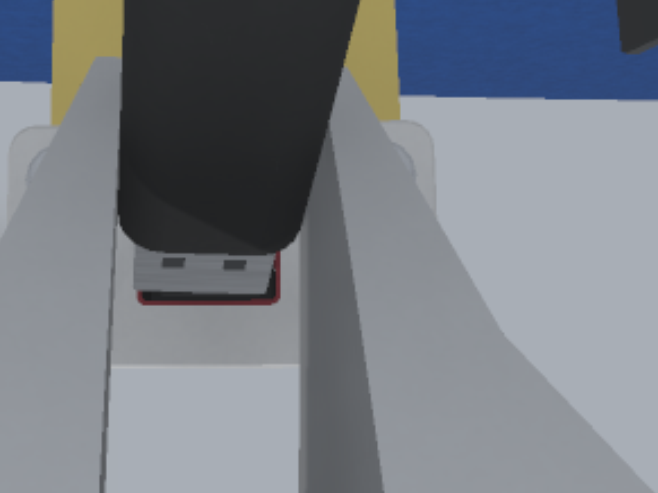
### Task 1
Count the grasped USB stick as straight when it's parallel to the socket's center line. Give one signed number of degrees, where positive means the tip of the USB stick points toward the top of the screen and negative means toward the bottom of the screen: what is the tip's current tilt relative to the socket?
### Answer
-25

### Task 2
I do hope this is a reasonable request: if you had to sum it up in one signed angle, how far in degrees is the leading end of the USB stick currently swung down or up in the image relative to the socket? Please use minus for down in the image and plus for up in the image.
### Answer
-25°

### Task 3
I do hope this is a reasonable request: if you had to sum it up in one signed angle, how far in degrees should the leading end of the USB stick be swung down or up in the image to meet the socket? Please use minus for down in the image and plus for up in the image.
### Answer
+25°

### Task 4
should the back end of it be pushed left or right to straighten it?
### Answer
left

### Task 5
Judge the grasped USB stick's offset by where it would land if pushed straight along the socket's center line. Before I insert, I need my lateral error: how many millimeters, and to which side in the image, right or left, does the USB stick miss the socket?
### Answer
1 mm, left

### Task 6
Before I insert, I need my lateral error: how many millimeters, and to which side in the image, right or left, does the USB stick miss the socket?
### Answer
1 mm, left

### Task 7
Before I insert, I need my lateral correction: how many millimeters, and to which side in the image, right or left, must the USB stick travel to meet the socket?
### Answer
1 mm, right
